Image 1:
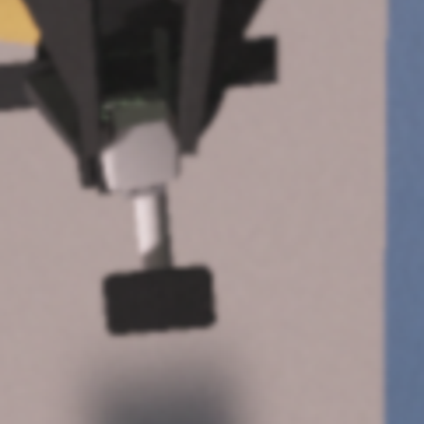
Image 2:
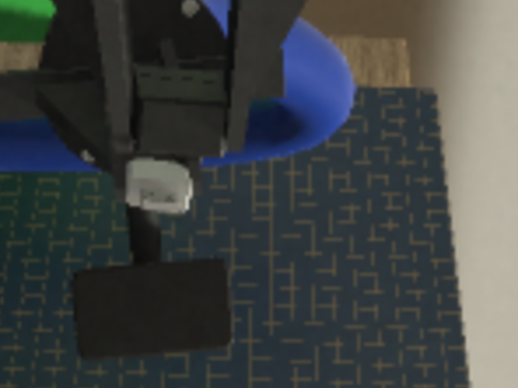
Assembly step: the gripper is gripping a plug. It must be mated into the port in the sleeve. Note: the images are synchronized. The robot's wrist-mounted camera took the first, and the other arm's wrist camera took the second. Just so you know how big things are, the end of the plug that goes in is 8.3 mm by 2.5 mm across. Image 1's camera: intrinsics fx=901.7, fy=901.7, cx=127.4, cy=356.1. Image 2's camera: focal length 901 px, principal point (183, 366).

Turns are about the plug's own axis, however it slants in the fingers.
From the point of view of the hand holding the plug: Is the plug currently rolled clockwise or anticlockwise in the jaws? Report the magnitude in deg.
anticlockwise, 12°
